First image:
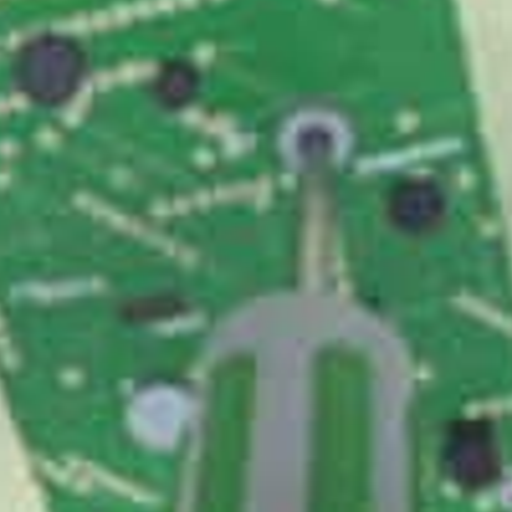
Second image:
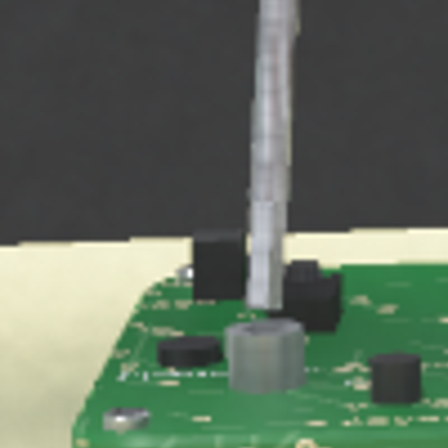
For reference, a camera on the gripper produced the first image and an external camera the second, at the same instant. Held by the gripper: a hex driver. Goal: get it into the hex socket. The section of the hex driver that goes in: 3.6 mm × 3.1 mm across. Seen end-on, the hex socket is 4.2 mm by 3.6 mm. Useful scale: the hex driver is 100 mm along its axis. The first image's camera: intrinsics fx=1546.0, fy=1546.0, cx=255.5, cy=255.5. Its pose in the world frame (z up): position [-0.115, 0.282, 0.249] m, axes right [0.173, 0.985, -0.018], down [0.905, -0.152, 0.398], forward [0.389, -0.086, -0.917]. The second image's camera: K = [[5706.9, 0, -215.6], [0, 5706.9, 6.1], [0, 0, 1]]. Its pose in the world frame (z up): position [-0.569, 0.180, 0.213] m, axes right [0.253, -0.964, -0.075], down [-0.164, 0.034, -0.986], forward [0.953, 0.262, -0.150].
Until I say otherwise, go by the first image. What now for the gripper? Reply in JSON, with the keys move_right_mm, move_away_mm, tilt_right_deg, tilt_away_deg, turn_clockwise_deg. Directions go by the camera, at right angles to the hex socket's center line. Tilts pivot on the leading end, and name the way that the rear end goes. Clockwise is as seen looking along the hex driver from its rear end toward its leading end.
{"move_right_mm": -0.2, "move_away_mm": -0.6, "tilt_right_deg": 3, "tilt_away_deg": -12, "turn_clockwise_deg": -14}
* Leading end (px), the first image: (317,153)
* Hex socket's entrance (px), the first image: (314,142)
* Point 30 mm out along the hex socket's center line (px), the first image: (320,262)
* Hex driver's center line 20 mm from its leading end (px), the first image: (310,272)
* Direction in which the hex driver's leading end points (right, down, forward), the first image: [0.06, -0.58, 0.81]
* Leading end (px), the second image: (263,309)
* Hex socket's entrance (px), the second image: (264,328)
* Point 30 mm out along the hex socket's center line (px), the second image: (243,5)
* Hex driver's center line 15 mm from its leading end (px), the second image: (271,146)
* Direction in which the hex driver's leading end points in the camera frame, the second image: [-0.05, 1.00, -0.02]
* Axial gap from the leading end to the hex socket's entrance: 1.6 mm
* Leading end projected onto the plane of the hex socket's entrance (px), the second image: (264,326)
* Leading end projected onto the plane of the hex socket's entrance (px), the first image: (317,148)
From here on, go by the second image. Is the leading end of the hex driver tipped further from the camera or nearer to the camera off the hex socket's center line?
Nearer
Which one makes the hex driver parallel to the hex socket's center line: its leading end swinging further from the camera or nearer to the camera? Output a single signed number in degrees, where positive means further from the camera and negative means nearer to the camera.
10.5
